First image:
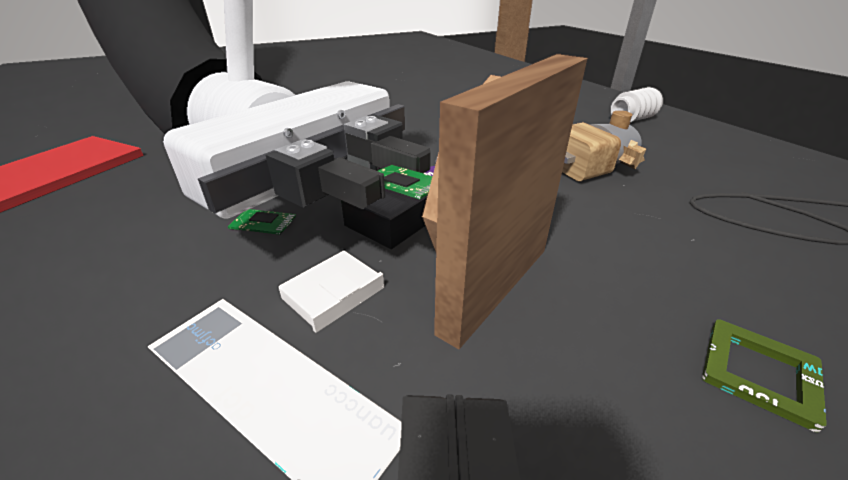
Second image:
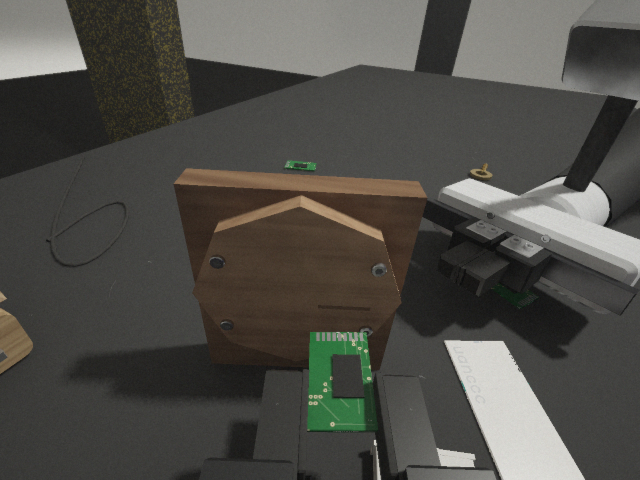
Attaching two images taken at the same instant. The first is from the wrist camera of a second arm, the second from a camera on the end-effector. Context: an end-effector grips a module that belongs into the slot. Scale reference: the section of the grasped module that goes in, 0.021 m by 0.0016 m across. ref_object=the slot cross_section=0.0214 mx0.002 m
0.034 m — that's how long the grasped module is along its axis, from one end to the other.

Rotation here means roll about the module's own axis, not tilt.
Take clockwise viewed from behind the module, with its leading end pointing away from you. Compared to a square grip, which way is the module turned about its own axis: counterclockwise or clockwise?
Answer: Counterclockwise
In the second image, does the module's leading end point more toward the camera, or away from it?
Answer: Away
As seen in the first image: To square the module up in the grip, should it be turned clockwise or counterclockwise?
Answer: Counterclockwise
